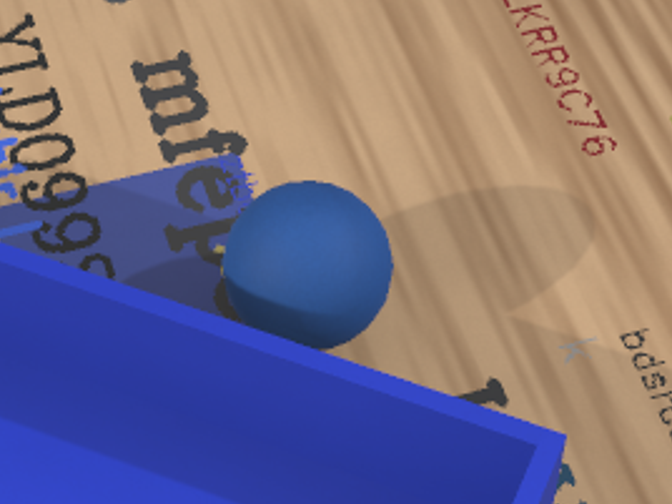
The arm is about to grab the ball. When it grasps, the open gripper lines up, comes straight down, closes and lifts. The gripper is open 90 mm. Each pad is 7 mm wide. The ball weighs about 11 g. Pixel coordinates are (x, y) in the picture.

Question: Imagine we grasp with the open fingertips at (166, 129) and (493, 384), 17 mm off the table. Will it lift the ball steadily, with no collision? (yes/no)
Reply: yes
